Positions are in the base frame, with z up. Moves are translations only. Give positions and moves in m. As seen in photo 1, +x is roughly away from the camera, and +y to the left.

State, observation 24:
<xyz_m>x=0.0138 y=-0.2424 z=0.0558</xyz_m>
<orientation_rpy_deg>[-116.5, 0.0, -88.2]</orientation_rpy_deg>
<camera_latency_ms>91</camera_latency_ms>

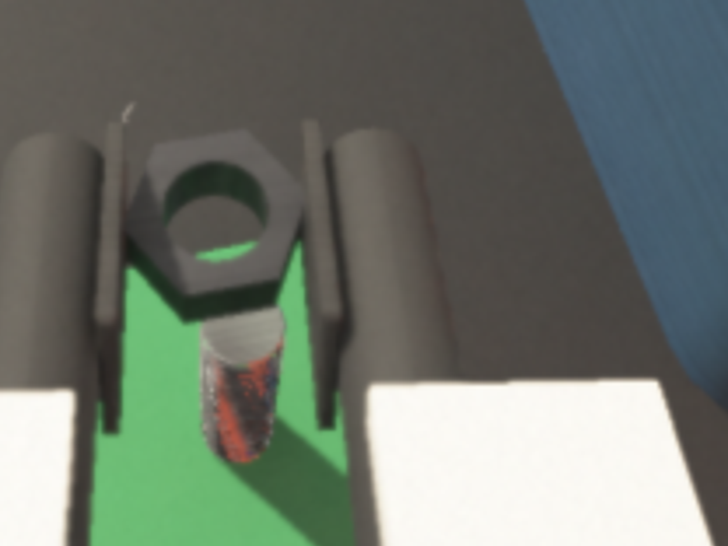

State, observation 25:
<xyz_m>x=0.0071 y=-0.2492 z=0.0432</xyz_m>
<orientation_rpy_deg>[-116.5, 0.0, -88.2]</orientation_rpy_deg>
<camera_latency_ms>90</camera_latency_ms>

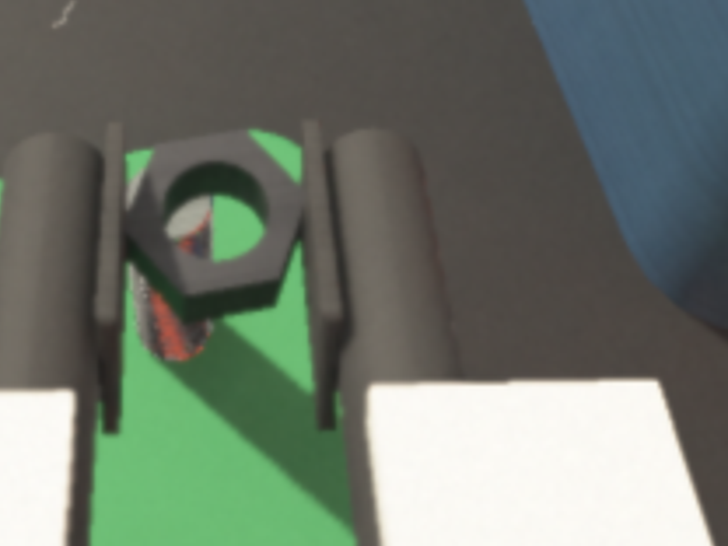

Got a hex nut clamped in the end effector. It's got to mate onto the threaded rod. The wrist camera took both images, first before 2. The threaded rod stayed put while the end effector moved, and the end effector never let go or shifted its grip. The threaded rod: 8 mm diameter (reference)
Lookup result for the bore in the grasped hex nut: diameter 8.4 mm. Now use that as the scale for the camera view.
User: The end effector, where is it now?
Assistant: x=0.0071 y=-0.2492 z=0.0432
